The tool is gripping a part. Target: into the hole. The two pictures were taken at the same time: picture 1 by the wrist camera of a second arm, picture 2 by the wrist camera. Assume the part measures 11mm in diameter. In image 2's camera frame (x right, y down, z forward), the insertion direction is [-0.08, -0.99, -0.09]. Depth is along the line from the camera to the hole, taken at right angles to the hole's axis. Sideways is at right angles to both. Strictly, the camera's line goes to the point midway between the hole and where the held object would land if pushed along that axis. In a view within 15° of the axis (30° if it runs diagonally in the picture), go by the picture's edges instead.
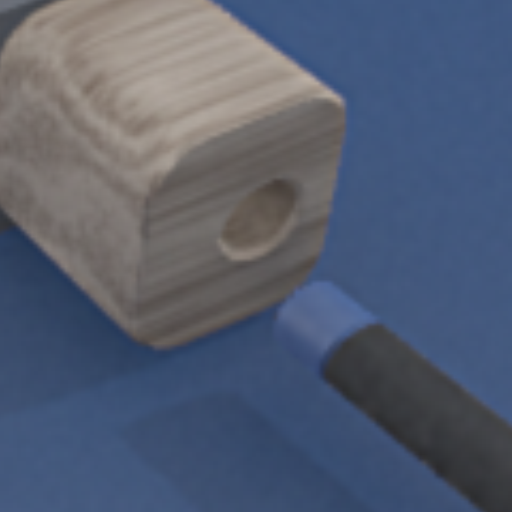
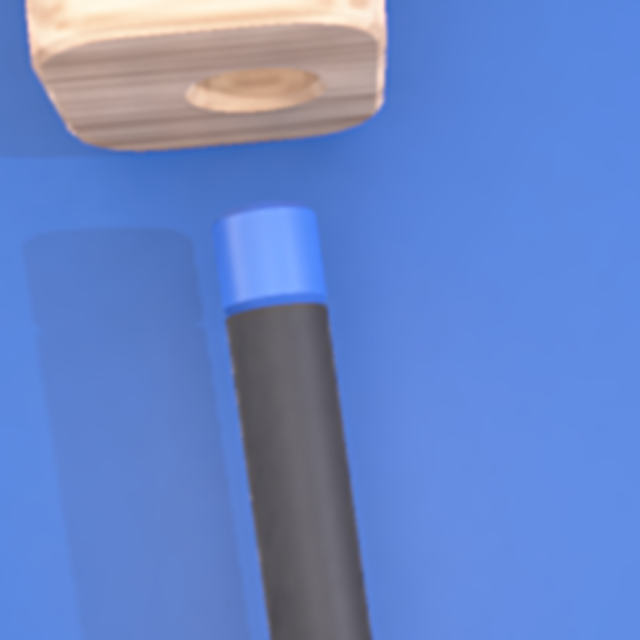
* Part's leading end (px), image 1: [299, 308]
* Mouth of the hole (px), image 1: [263, 219]
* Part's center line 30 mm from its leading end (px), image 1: [469, 446]
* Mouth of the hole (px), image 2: [257, 90]
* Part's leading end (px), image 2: [262, 211]
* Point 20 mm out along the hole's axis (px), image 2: [274, 292]
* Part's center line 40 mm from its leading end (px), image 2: [314, 589]
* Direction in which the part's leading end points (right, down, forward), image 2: [-0.14, -0.99, -0.09]
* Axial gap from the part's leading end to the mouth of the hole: 9.9 mm
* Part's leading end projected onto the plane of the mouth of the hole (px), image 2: [253, 115]
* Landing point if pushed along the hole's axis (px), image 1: [251, 267]
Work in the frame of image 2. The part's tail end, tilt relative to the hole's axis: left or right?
Right
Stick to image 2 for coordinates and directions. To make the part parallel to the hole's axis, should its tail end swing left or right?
Left
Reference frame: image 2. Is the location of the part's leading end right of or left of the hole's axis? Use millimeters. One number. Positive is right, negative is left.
-0.6
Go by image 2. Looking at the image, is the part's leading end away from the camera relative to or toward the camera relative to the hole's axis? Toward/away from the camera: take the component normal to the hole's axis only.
Away
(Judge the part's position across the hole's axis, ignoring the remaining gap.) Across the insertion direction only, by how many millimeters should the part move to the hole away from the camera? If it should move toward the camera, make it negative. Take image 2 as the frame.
-8.9 mm
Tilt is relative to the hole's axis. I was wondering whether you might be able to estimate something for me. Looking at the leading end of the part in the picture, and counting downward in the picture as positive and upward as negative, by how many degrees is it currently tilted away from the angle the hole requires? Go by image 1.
+2°
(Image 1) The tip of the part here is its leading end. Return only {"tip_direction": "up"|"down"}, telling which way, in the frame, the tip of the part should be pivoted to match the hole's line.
{"tip_direction": "up"}
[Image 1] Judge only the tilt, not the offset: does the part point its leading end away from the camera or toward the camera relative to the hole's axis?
Toward
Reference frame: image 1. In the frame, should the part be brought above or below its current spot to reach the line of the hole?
Above
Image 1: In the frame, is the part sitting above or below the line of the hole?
Below
